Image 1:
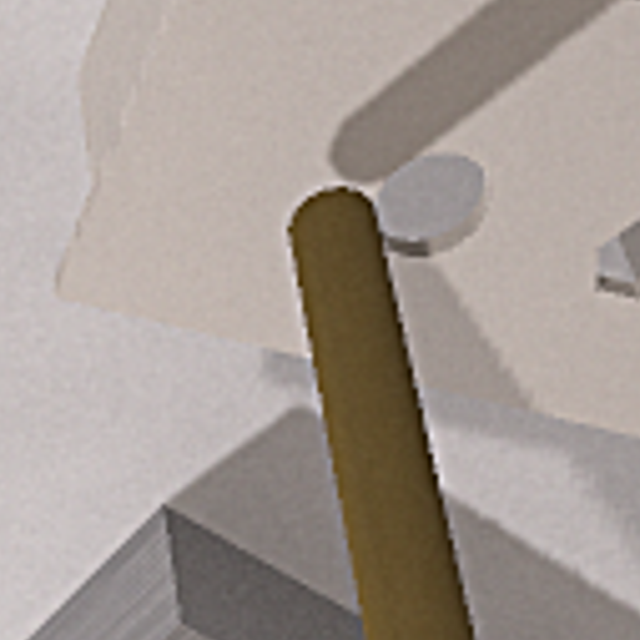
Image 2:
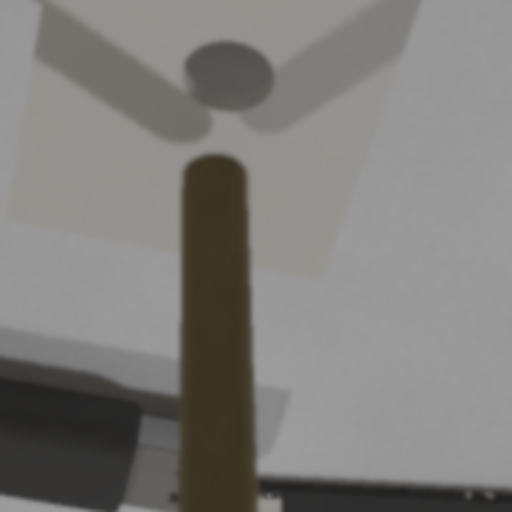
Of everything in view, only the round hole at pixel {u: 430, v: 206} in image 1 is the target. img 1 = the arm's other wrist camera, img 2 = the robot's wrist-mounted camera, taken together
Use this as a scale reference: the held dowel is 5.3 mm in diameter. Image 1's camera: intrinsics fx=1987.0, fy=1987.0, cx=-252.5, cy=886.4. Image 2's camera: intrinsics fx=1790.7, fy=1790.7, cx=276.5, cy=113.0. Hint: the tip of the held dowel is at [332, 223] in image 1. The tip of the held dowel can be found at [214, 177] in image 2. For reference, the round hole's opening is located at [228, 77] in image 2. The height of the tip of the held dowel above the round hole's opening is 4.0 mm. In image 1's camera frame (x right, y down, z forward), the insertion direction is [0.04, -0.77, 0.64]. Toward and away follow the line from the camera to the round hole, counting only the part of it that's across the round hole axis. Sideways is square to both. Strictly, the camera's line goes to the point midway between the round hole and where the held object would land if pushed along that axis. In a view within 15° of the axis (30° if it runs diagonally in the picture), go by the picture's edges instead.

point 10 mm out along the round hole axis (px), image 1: [460, 295]
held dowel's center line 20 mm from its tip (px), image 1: [378, 444]
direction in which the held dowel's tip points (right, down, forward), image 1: [0.04, -0.82, 0.57]
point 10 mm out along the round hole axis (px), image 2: [218, 164]
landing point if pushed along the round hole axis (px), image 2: [218, 143]
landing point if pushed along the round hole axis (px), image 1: [322, 189]
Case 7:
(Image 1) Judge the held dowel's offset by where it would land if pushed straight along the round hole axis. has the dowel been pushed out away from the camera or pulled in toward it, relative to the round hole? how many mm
pulled in toward the camera, 4.2 mm
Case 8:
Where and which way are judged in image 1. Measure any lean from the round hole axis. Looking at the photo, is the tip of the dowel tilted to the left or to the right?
To the right.
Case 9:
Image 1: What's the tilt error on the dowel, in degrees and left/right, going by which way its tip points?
2° right
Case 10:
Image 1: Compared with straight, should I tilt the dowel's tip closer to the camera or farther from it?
Farther from the camera.
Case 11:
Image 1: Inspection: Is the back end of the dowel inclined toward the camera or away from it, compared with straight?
The back end is inclined 5° away from the camera.
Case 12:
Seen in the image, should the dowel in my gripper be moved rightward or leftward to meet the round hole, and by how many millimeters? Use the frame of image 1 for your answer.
Rightward, 5.9 mm
